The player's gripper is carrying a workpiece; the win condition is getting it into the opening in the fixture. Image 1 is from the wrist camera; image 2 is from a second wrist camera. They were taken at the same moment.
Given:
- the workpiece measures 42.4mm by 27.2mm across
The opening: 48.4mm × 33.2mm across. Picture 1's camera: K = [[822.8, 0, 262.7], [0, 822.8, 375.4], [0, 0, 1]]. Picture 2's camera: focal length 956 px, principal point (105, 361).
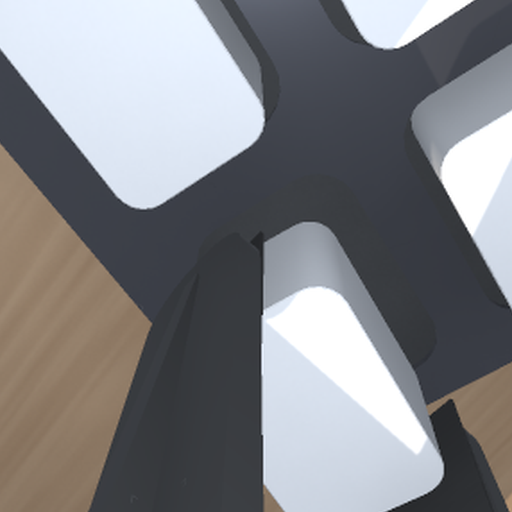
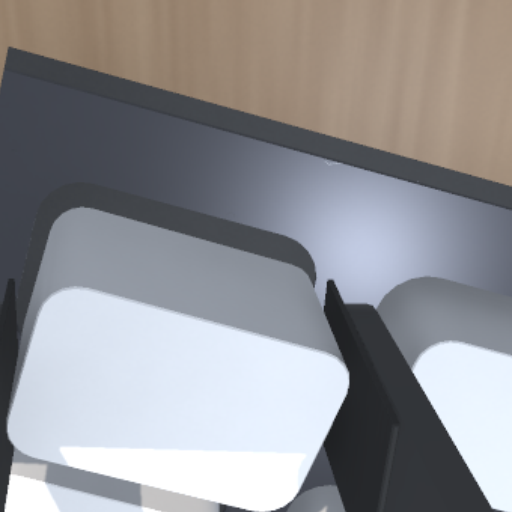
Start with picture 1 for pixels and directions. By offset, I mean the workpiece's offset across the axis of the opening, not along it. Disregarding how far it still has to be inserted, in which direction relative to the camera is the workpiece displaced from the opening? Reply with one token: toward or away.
away

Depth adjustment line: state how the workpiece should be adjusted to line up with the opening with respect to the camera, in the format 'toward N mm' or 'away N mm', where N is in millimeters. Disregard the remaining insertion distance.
toward 1.2 mm

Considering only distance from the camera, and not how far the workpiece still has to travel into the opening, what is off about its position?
It is too far from the camera

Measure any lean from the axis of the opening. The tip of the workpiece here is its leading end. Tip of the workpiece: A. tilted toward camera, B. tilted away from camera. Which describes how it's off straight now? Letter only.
B

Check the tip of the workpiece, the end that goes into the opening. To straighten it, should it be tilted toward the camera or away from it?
Toward the camera

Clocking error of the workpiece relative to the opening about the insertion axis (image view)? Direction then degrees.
CW 2 deg

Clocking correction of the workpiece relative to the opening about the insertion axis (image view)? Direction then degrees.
CCW 2 deg

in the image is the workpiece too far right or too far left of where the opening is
too far left

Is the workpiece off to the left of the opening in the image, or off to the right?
It's off to the left.

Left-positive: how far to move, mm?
-2.9 mm

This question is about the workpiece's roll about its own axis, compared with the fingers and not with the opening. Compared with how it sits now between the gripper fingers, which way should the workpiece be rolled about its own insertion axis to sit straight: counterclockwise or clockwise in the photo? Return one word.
counterclockwise
